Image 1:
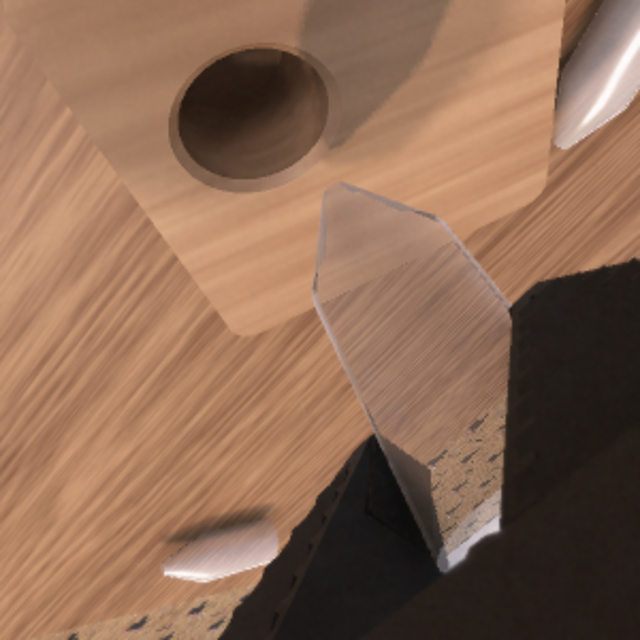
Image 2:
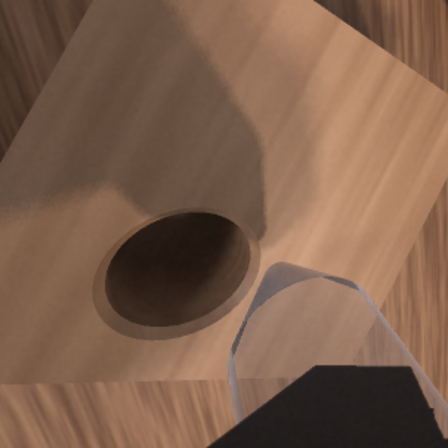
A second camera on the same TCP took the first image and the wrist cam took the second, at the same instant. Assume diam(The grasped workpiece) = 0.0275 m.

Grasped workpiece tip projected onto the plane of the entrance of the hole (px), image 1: [320, 166]
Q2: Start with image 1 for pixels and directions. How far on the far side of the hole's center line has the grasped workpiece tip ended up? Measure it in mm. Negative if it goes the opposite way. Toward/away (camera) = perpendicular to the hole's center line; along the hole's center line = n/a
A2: 17.0
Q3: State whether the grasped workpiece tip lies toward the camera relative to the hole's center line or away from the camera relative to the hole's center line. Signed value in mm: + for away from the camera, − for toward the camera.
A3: 17.0
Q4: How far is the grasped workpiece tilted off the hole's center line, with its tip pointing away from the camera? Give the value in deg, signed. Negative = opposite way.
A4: 6
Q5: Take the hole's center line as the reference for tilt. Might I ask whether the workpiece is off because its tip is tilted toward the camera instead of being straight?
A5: No
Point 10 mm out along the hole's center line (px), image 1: [277, 155]
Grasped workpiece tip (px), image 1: [337, 195]
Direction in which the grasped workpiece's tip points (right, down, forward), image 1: [-0.43, -0.60, 0.67]
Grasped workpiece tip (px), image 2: [278, 275]
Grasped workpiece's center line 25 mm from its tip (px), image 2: [308, 344]
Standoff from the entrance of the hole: 10.0 mm
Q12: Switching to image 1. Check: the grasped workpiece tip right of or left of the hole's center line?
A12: Right
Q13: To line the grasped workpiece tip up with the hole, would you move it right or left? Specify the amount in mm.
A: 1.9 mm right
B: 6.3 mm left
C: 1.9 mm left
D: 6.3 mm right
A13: B
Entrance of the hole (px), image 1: [260, 124]
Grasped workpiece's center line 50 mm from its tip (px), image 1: [457, 385]
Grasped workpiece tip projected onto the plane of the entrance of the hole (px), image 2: [266, 254]
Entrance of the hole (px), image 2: [185, 274]
